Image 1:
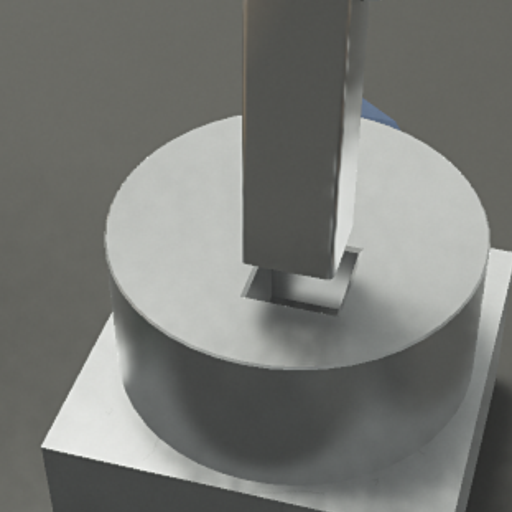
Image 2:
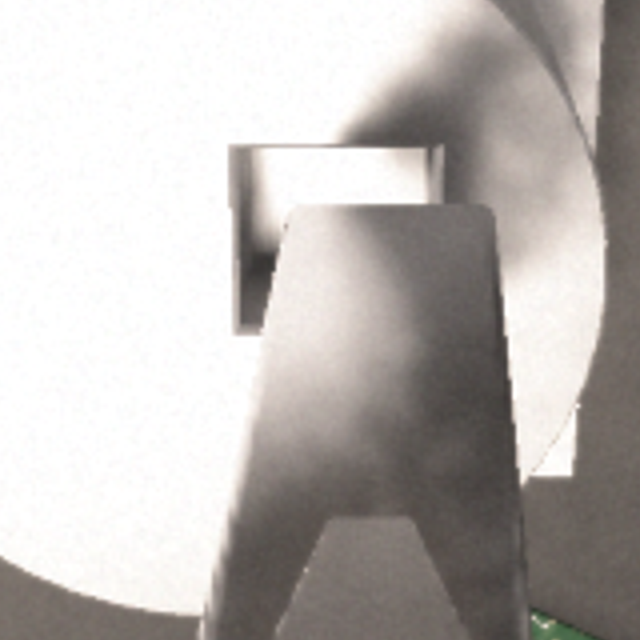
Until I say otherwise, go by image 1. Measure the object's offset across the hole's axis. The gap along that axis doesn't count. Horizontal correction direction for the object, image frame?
right
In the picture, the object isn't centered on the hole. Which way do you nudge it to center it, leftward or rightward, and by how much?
Rightward, 1.3 mm
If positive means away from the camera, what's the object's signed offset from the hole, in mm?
-5.5 mm
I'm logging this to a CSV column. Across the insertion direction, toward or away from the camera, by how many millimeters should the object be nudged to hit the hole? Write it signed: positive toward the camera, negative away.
-5.5
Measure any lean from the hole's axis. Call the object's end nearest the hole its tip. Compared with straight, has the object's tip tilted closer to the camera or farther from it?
Closer to the camera.
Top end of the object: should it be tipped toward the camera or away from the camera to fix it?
toward
